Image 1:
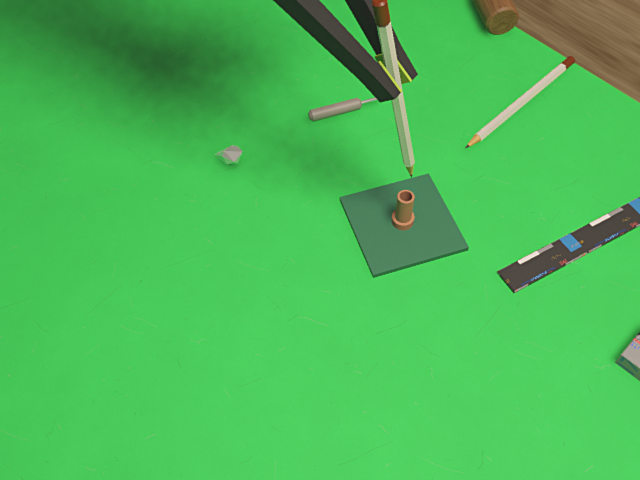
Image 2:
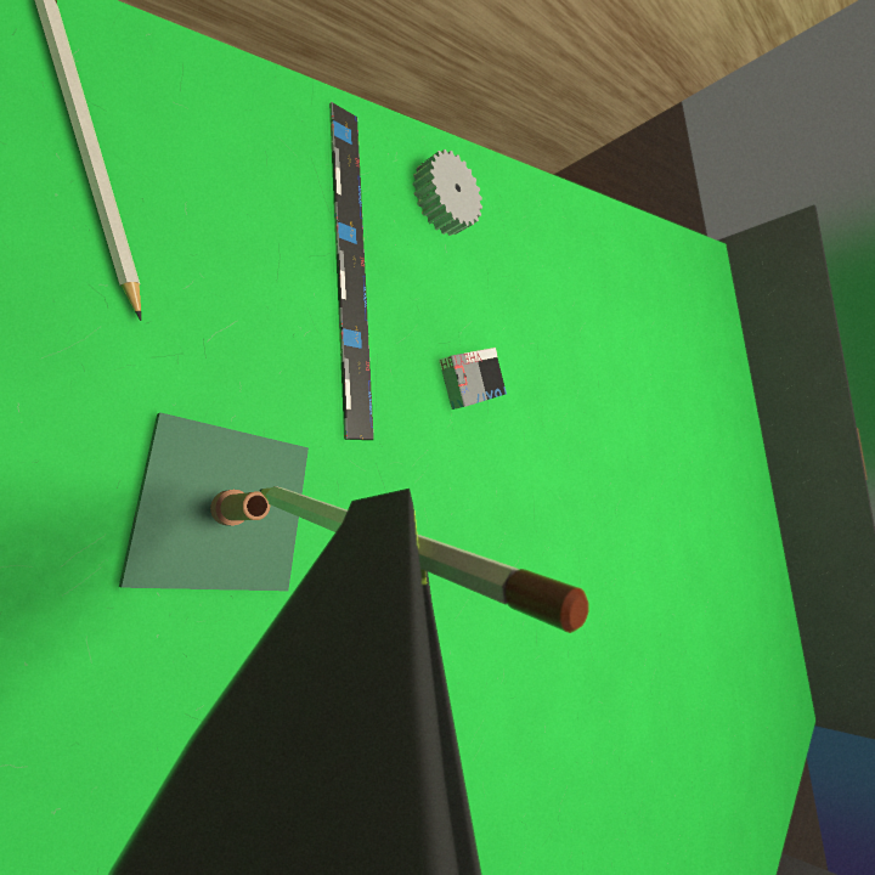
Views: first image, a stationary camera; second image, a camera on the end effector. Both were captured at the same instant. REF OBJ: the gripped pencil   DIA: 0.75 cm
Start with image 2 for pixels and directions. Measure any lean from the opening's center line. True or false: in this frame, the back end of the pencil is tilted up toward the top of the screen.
False
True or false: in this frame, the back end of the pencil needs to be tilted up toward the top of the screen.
True
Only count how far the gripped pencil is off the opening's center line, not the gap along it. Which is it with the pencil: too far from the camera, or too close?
Too close to the camera, 4.0 mm.
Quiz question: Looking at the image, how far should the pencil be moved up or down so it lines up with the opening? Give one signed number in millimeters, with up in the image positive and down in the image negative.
-6.0 mm
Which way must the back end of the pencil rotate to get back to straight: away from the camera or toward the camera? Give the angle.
Away from the camera, 5°
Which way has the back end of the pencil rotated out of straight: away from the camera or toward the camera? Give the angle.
Toward the camera, 5°
